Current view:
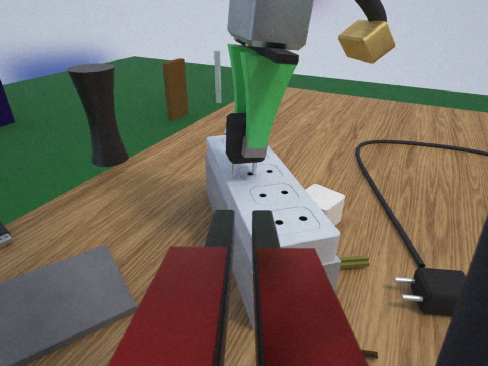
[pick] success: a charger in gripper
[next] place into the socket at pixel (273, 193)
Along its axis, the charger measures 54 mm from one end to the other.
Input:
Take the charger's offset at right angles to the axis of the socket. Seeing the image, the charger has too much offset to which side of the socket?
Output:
The left

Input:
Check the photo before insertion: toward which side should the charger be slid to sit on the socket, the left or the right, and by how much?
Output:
The right, 26 mm

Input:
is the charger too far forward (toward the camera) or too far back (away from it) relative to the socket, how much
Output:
too far back, 29 mm

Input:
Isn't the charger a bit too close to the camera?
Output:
No

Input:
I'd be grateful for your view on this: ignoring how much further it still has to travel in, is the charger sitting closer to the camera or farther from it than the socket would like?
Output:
farther
